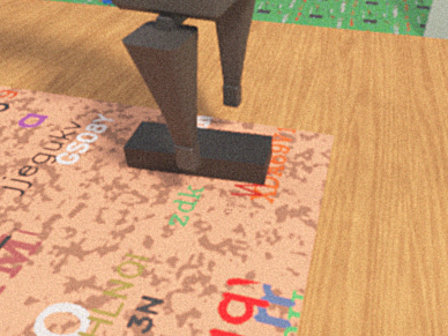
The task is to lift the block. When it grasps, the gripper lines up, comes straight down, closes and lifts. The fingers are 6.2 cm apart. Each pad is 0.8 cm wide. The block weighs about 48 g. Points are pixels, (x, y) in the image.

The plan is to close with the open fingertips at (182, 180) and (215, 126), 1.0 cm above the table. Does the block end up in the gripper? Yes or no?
Yes
